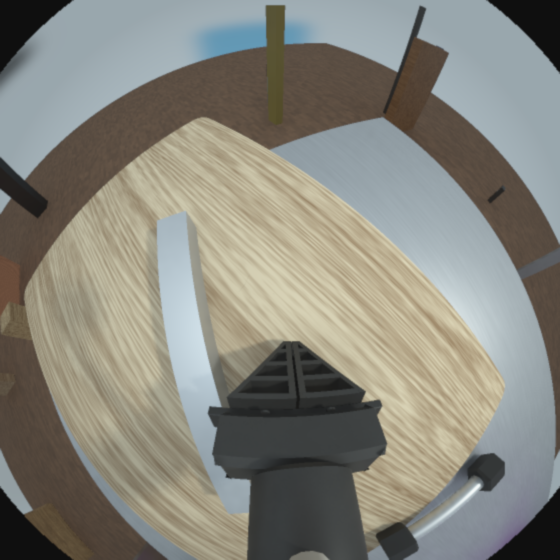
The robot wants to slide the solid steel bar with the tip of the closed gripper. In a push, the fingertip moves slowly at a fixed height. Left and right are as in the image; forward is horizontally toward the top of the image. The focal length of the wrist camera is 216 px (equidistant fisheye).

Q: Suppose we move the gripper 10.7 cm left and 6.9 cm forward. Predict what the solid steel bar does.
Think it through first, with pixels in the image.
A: The push goes from (291, 349) to (171, 265).
In the image, it goes mostly left.
The center of mass is at (198, 368).
The push's line passes above the center of mass.
Pushing left, above the center of mass, turns it counterclockwise.
Answer: It slides, and turns counterclockwise by about 15° (seen from above).
